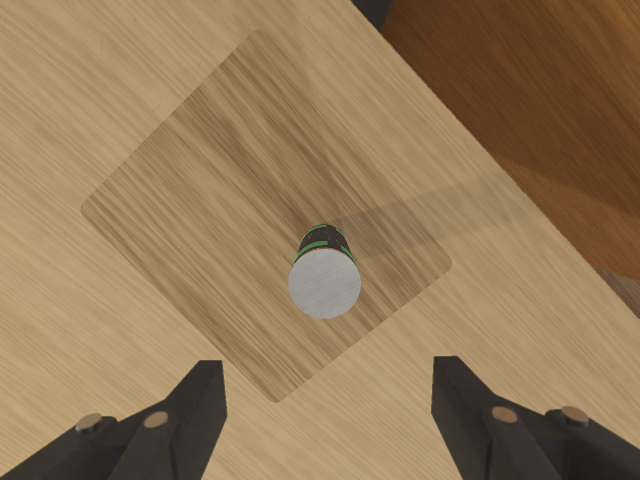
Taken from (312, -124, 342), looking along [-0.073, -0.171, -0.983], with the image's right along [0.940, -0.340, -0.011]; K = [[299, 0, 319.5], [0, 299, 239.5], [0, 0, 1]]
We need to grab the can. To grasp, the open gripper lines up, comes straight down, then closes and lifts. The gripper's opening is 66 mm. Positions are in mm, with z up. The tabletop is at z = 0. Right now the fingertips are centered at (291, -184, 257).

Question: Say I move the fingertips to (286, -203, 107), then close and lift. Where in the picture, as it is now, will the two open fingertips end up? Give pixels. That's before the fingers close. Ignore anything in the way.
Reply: (286, 287) and (366, 285)

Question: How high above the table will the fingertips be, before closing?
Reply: 107 mm

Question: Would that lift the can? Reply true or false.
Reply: true

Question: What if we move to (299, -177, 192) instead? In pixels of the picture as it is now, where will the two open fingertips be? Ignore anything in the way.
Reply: (272, 290) and (398, 287)

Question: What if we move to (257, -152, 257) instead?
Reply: (82, 335) and (294, 330)
